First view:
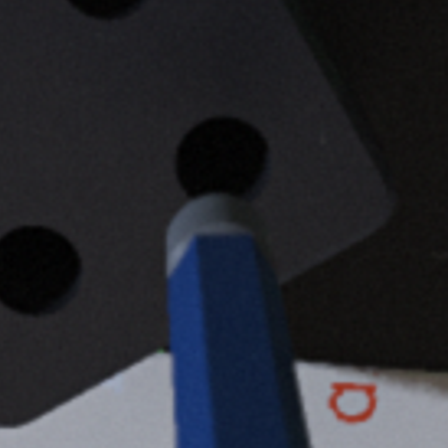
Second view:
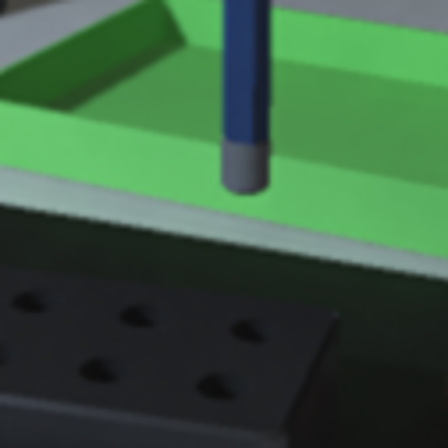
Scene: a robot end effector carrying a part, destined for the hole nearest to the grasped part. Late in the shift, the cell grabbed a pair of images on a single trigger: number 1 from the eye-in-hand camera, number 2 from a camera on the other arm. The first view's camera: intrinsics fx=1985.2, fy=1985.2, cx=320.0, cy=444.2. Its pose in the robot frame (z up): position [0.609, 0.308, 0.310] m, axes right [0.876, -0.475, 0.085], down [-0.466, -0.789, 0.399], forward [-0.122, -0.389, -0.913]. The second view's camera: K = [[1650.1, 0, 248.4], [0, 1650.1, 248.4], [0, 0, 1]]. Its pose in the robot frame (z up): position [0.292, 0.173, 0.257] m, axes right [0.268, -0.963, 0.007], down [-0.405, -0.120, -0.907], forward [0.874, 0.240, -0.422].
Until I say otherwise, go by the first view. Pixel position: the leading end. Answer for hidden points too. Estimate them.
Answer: (218, 241)

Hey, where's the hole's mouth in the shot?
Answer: (223, 164)

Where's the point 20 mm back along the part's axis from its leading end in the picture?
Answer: (227, 312)

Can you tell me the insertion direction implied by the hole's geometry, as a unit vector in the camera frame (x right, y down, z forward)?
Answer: [-0.08, -0.40, 0.91]

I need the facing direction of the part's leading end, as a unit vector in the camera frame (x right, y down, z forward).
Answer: [-0.08, -0.40, 0.91]

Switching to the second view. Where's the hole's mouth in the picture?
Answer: (255, 330)

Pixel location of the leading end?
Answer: (245, 187)

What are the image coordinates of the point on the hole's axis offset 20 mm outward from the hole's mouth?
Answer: (256, 243)

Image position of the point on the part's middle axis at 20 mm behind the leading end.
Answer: (246, 93)

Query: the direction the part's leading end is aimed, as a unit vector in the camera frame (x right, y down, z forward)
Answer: [-0.01, 0.91, 0.42]

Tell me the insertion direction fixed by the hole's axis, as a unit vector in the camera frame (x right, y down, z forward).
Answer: [-0.01, 0.91, 0.42]

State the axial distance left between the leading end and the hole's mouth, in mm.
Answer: 32.4

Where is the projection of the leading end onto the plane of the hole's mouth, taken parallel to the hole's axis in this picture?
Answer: (244, 330)

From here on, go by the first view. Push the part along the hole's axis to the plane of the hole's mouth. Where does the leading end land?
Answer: (207, 151)

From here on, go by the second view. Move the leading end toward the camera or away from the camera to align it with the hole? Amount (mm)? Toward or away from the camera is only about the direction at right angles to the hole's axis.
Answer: 0.3 mm away

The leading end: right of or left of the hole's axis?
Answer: left

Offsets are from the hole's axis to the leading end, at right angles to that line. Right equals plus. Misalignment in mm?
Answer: -2.3 mm

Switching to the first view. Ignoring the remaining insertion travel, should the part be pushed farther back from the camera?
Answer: Yes.

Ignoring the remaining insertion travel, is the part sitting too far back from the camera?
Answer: No.
